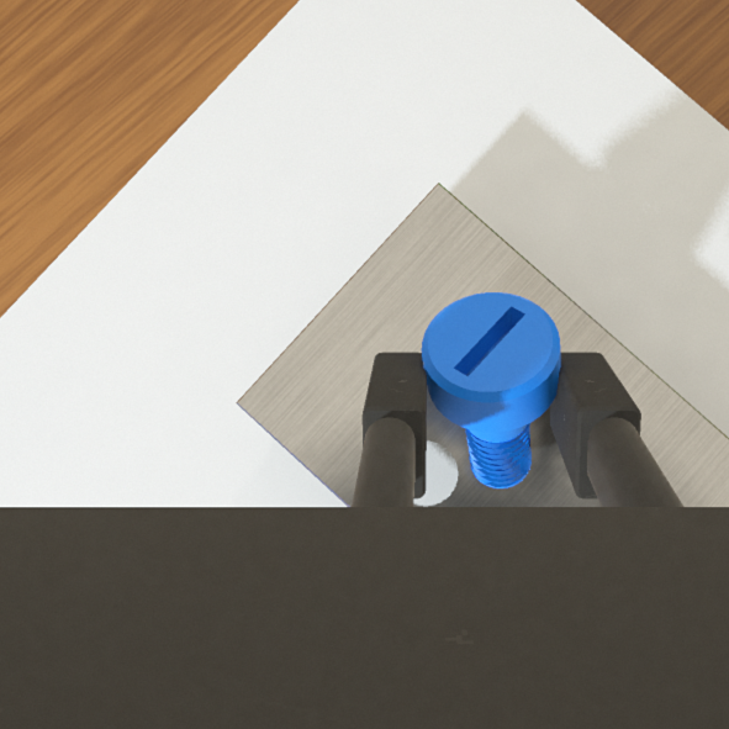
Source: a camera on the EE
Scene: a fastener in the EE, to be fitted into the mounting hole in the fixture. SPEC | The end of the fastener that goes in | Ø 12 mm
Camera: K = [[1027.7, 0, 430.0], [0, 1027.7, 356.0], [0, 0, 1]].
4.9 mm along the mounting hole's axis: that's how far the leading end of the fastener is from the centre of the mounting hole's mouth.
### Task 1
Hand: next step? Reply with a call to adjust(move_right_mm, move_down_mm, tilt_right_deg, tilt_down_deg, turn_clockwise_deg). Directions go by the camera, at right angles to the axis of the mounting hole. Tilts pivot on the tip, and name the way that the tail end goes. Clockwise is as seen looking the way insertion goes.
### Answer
adjust(-14.7, 2.1, 5, 31, 0)
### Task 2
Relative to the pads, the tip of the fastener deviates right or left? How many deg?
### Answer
Right, 6 degrees
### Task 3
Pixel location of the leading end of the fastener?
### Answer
[500, 463]
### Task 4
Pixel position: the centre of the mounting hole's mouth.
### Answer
[425, 473]
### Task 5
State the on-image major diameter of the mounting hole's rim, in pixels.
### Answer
65 px
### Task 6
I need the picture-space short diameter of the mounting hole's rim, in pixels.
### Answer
64 px
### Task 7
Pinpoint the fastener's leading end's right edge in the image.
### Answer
[530, 461]
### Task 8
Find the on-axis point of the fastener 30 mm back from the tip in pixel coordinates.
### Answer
[492, 371]
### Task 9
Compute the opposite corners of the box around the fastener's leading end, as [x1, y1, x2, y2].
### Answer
[471, 437, 530, 489]
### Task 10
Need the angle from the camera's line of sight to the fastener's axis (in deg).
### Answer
31 degrees
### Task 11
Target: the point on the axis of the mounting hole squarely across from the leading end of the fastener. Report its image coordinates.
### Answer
[425, 473]
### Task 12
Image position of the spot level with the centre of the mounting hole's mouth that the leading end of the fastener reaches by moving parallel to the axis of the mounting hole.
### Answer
[499, 462]
